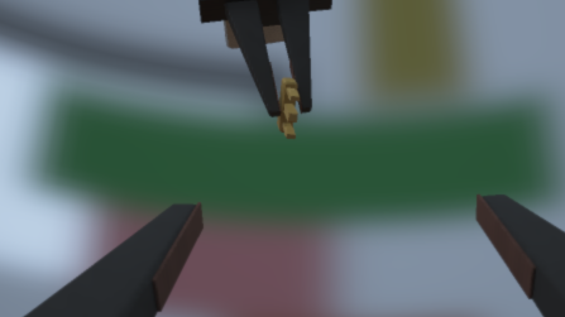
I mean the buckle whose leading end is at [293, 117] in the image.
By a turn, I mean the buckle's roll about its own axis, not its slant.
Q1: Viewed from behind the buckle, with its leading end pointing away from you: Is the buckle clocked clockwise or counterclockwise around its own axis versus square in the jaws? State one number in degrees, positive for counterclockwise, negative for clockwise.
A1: 12
